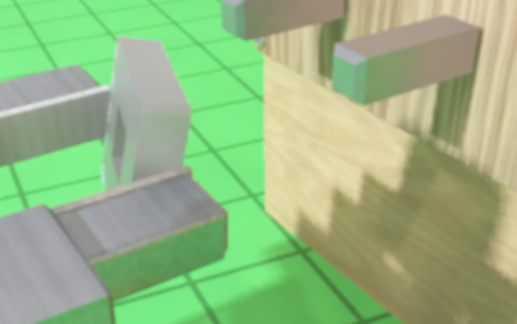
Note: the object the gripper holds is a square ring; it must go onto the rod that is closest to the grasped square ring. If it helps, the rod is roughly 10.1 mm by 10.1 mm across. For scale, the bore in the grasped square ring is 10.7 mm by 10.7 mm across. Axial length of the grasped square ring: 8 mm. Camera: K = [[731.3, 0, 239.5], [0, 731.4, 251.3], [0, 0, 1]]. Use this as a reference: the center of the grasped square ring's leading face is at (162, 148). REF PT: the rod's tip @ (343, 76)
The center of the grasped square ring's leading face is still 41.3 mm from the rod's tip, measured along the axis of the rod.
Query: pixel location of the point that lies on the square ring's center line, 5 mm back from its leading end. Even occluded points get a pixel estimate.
(135, 146)
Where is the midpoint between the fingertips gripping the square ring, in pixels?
(149, 148)
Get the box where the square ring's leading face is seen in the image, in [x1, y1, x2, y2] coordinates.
[139, 38, 193, 262]
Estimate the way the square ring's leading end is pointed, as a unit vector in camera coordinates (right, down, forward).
[0.94, 0.01, 0.33]
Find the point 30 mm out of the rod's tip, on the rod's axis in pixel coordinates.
(215, 113)
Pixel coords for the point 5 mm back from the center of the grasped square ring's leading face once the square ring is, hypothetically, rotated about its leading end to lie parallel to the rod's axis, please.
(137, 155)
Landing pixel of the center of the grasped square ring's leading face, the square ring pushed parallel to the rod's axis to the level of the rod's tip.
(342, 94)
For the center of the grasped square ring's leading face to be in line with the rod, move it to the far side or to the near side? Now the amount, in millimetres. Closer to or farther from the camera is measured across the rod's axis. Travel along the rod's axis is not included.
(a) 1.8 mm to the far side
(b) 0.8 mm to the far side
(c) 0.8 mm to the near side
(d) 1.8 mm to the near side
d
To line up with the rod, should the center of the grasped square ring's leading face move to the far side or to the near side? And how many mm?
Near side, 1.8 mm
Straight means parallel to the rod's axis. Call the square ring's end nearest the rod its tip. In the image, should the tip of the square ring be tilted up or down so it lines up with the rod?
up
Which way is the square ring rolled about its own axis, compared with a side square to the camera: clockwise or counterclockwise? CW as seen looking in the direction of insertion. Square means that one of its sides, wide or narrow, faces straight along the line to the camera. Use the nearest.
Clockwise
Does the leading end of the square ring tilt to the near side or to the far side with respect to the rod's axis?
Near side
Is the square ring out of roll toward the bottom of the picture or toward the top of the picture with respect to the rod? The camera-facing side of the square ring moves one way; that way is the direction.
Down
